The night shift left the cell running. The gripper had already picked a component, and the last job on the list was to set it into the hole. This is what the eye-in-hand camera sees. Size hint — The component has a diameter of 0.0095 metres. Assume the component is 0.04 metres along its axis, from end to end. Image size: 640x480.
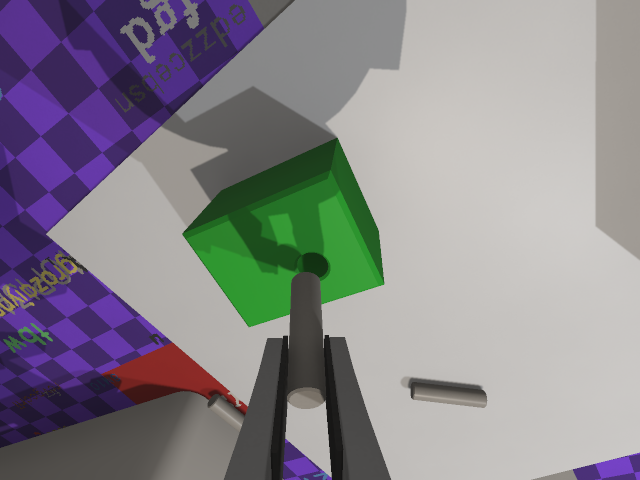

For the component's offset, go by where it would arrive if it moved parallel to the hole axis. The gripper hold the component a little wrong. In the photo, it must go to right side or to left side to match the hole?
Right side
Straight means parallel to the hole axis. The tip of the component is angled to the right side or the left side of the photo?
It is angled to the left side.
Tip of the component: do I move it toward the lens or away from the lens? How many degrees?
Away from the lens, 7°
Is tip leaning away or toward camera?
toward
